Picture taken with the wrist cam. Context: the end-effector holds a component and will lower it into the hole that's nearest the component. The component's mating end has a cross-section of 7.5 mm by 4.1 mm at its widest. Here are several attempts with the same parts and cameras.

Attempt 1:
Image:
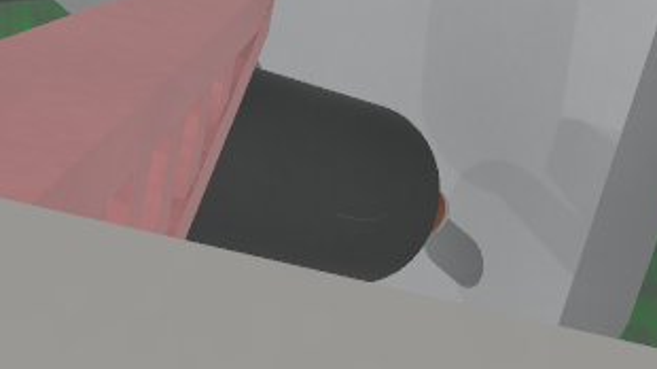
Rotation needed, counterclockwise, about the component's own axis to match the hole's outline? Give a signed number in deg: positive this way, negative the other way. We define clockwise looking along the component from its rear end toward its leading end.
-16.5
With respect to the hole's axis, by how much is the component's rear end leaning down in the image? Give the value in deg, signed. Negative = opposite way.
-16.2
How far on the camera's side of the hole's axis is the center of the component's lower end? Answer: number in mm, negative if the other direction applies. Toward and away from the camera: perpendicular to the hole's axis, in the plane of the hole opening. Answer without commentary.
+6
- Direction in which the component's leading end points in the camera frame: [0.53, 0.17, 0.83]

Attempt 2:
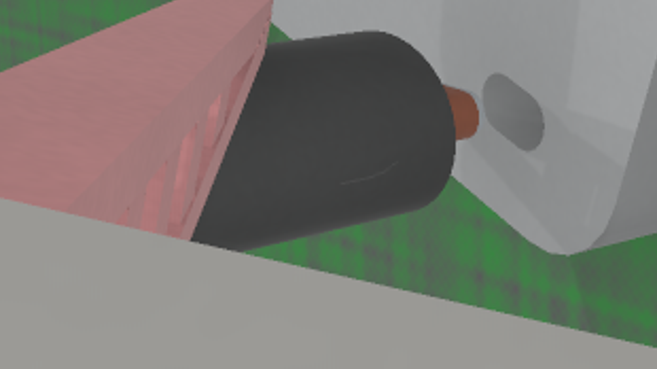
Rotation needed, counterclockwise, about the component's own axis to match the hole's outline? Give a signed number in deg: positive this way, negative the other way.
-16.1
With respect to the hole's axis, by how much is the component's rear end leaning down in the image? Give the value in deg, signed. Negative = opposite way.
+0.6
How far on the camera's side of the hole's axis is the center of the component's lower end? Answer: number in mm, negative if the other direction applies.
-1
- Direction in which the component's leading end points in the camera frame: [0.67, -0.15, 0.72]

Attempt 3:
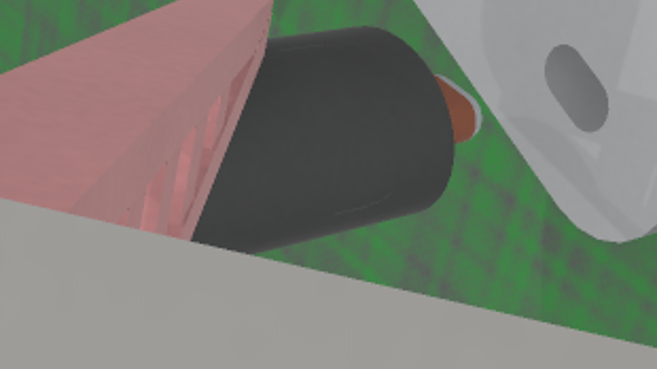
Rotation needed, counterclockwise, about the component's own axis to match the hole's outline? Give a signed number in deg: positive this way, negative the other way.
-19.0
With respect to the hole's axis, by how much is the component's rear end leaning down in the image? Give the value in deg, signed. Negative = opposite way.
+0.9
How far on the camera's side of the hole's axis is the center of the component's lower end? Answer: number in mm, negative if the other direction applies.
-5
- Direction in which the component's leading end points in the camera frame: [0.66, -0.16, 0.73]

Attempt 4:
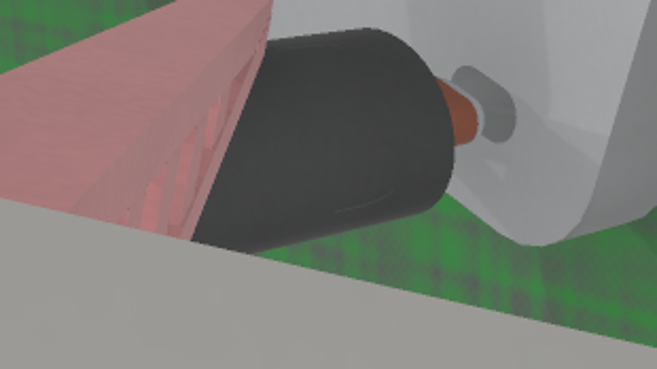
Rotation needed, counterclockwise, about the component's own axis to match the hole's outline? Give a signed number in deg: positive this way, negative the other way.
0.0
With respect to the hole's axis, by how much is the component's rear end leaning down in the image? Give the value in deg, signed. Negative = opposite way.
0.0
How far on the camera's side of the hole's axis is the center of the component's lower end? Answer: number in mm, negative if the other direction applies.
0
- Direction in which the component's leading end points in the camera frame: [0.67, -0.15, 0.72]

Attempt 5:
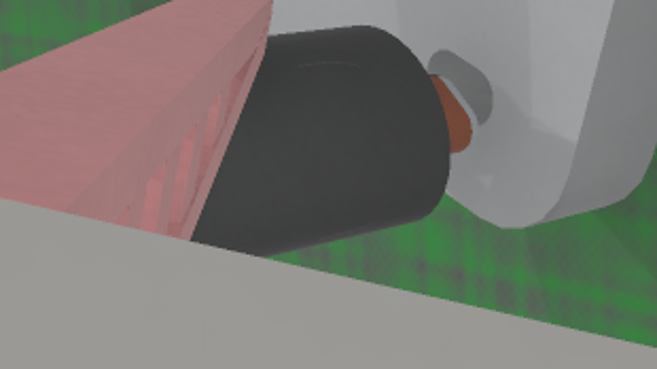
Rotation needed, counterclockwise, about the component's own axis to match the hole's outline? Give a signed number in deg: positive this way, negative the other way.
+21.2
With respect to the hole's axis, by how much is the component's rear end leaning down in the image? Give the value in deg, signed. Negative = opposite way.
-0.3
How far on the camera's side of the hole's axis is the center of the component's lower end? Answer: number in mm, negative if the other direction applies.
0
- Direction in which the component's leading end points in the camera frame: [0.65, -0.15, 0.74]

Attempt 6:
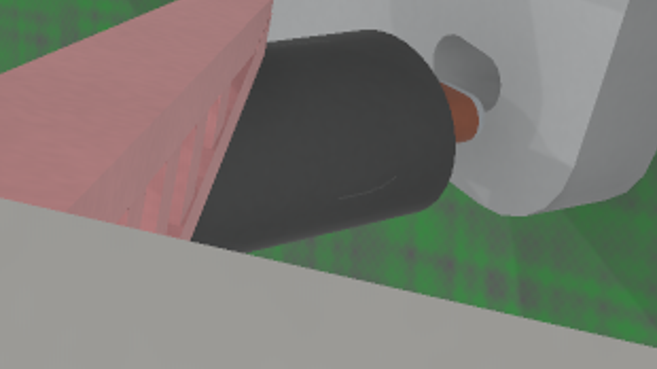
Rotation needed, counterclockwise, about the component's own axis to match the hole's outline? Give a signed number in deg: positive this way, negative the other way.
-7.9
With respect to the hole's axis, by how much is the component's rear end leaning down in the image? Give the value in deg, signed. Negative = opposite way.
+2.4
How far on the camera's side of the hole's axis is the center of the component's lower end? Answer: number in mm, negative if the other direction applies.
0
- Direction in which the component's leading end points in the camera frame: [0.67, -0.15, 0.72]
